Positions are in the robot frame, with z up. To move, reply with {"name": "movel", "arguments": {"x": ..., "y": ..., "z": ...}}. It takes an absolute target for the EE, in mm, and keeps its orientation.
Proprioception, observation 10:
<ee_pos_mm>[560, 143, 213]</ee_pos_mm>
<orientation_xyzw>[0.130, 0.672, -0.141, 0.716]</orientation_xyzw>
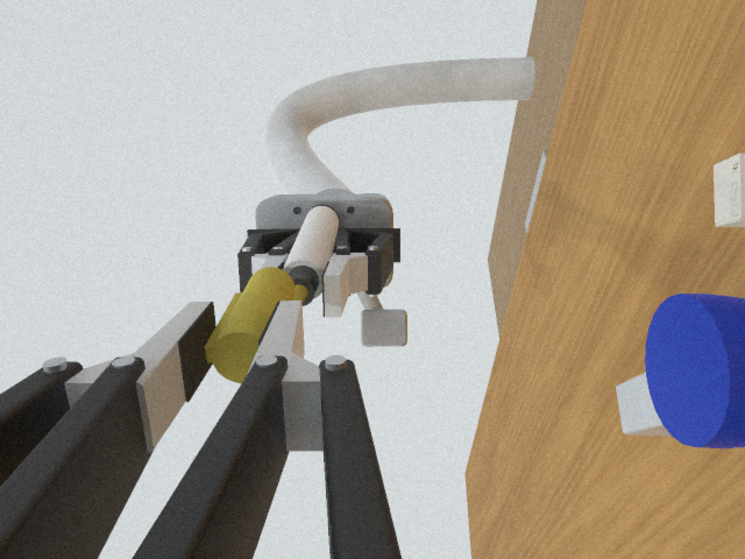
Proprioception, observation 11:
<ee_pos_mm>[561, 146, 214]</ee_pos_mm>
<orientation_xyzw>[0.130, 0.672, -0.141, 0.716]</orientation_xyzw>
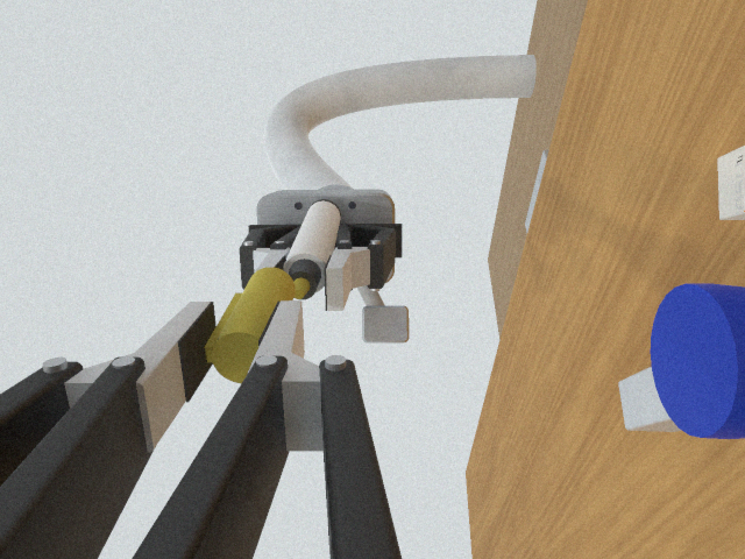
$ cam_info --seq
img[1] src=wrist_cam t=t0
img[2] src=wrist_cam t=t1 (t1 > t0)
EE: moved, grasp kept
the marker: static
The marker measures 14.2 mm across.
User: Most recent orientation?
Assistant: [0.130, 0.672, -0.141, 0.716]
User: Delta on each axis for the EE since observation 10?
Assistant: [1, 3, 1]
